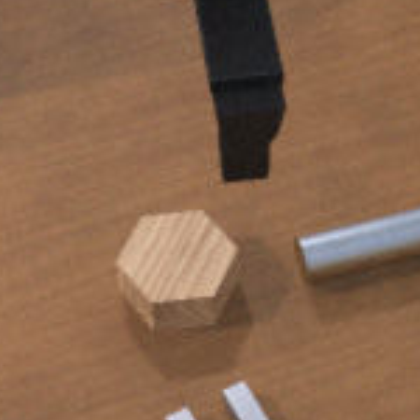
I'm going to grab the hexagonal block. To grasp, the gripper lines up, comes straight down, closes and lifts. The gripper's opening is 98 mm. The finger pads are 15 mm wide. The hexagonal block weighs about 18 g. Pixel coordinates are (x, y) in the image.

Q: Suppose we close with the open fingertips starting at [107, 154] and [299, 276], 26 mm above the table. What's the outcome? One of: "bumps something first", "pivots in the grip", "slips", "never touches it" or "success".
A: never touches it
